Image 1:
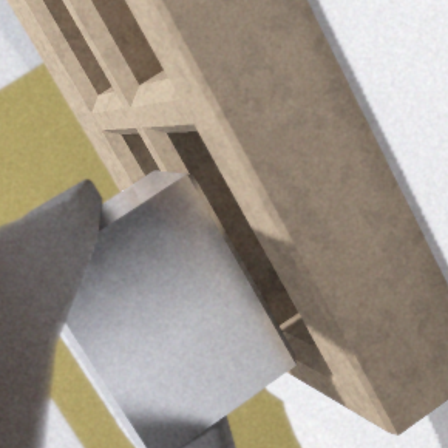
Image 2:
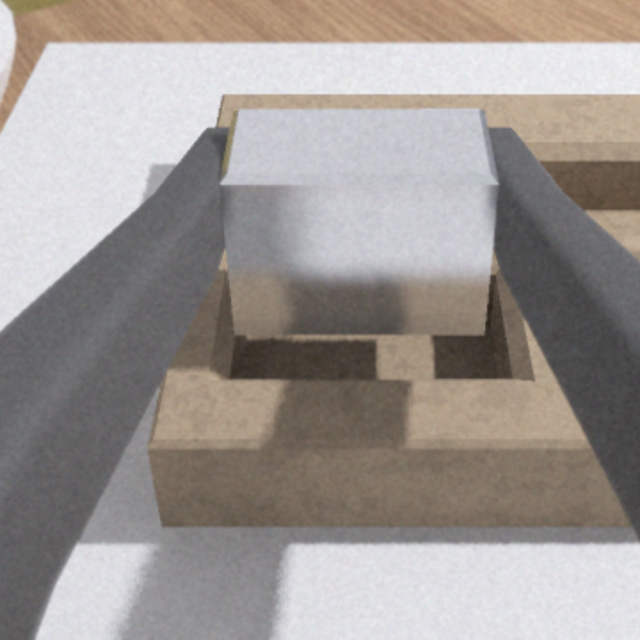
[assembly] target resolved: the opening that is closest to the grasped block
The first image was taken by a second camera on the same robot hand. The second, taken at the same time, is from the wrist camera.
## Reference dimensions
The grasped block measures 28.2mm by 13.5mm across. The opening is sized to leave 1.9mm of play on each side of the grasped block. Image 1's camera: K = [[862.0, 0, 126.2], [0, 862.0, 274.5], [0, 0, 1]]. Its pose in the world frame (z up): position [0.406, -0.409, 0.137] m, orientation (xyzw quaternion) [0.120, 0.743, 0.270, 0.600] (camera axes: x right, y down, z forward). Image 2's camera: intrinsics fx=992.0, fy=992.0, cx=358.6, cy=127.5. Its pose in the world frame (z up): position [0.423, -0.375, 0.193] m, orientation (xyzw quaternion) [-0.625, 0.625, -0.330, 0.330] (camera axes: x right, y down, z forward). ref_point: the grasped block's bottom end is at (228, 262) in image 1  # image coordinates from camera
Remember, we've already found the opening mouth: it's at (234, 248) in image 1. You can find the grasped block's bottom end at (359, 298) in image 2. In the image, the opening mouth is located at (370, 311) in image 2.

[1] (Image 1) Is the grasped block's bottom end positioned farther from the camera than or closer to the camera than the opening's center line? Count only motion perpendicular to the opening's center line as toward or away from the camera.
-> farther
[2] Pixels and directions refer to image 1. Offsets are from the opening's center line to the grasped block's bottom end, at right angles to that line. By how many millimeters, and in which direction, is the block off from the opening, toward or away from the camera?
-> 1.2 mm away from the camera
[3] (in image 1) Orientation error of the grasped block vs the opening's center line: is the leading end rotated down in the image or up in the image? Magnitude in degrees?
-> 0°
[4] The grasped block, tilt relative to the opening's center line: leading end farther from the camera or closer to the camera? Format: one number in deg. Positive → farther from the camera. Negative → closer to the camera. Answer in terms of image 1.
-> 0
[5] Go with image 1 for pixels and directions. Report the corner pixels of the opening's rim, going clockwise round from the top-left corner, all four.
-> (153, 140), (196, 139), (322, 365), (265, 335)
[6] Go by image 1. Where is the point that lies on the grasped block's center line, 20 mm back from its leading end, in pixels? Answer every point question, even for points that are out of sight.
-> (100, 348)
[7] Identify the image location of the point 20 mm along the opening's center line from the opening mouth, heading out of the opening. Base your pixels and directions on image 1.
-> (105, 335)
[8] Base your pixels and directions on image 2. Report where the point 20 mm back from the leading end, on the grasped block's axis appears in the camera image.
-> (358, 163)
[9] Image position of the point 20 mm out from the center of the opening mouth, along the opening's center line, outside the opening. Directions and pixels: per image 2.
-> (371, 177)
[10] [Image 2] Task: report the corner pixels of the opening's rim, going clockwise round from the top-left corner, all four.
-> (242, 262), (496, 262), (514, 367), (227, 367)
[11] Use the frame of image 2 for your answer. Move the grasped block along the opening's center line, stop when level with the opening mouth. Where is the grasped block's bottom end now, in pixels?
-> (359, 306)
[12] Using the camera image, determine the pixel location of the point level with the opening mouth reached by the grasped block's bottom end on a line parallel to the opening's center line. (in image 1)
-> (237, 256)
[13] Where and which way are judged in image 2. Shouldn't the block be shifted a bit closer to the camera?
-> Yes
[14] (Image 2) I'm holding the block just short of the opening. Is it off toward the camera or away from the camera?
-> It's off away from the camera.
